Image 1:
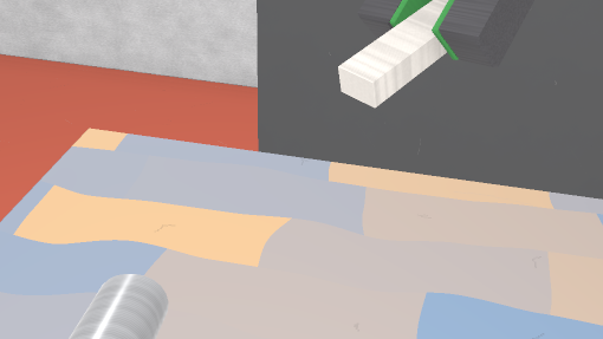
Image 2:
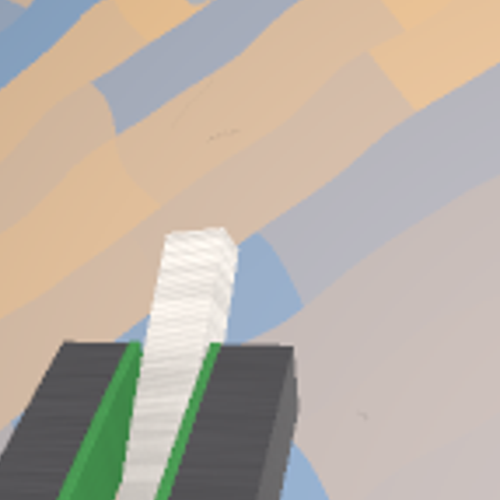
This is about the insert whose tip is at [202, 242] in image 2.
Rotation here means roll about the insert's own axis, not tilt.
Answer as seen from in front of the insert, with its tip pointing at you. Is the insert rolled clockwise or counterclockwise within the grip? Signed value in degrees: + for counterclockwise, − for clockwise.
-10
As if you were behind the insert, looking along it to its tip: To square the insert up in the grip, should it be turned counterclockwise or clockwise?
clockwise
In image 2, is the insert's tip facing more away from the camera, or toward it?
away
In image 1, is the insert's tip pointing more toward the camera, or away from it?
toward
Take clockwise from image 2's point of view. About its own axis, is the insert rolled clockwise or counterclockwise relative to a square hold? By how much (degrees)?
counterclockwise, 10°
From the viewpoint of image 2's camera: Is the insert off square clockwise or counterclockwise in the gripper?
counterclockwise
